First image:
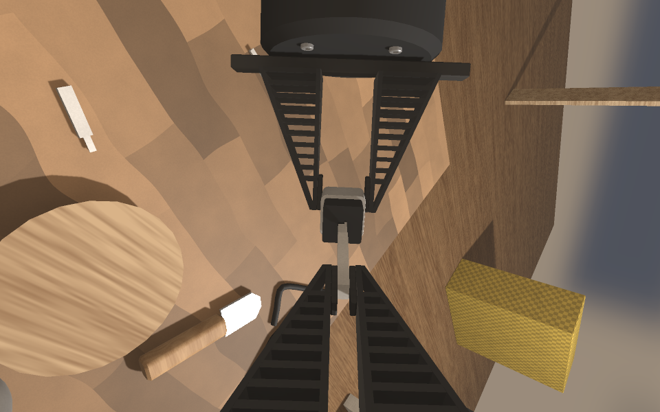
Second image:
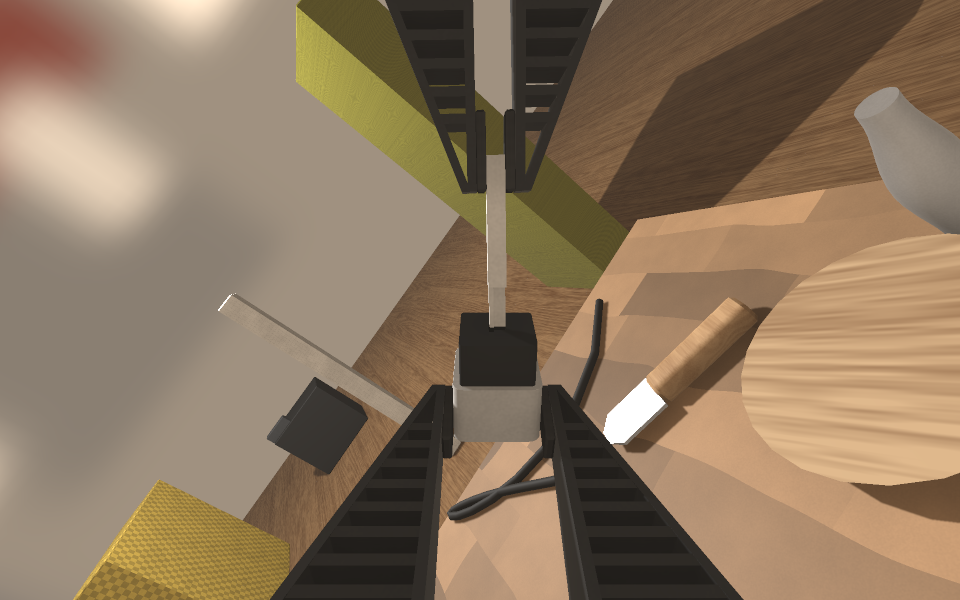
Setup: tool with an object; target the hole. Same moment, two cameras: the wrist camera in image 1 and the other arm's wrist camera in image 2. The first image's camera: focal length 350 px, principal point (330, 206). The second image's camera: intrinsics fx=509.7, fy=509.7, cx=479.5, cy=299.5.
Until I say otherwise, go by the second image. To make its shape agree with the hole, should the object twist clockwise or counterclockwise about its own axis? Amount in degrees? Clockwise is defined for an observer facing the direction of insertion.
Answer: Unclear from this view: probably between 12.0° clockwise and 18.0° counterclockwise. A closer look or another angle would help.
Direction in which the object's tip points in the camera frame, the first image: [0.02, -0.56, 0.83]
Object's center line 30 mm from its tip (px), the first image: (342, 276)
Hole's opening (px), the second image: (497, 327)

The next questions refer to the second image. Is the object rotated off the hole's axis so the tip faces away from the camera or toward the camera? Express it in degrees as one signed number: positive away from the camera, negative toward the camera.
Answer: -15.1

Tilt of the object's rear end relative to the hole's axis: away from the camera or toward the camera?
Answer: Away
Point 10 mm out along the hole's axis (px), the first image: (342, 234)
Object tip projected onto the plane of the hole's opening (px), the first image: (342, 224)
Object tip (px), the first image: (342, 225)
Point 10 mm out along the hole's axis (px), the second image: (497, 287)
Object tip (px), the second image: (497, 325)
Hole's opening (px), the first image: (342, 225)
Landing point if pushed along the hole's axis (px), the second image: (497, 328)

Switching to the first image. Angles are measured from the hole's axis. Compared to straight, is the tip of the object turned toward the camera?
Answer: Yes

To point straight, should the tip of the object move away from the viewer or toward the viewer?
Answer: away
